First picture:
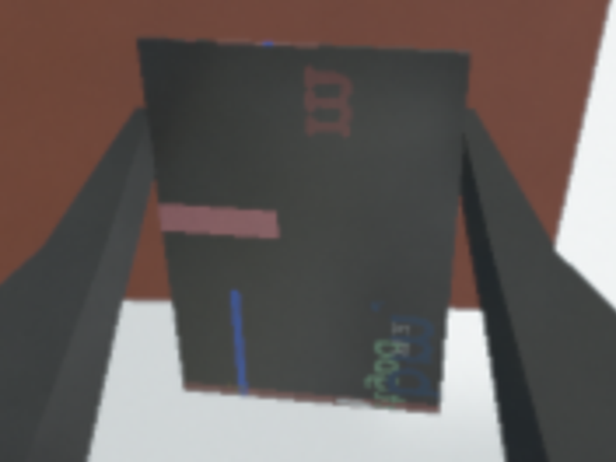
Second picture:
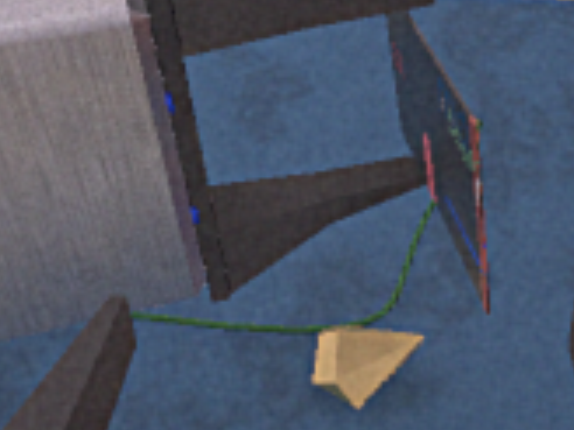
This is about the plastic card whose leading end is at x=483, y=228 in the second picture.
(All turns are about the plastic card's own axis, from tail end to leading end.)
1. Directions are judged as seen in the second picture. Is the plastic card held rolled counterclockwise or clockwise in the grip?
counterclockwise
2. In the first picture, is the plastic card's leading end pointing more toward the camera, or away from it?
away
